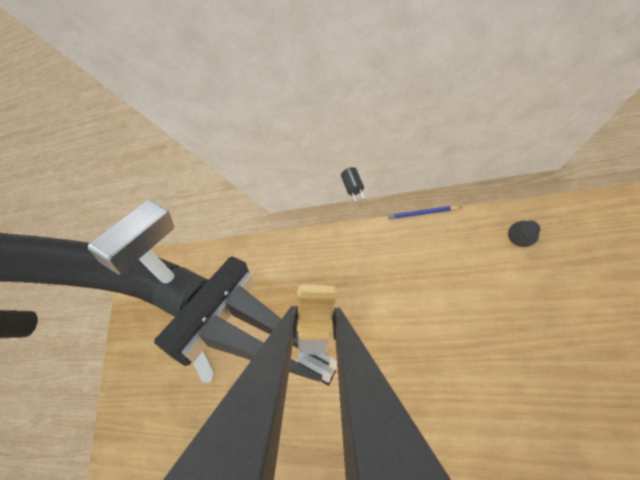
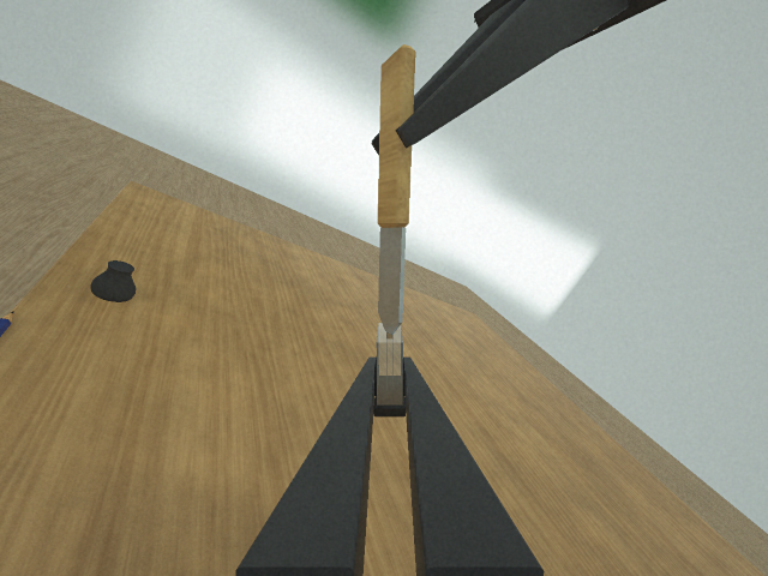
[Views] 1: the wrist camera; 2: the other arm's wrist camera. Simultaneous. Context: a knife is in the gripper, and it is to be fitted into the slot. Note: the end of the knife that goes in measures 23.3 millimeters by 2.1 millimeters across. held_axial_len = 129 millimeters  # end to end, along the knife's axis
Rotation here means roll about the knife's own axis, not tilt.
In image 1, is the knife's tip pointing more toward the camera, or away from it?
away
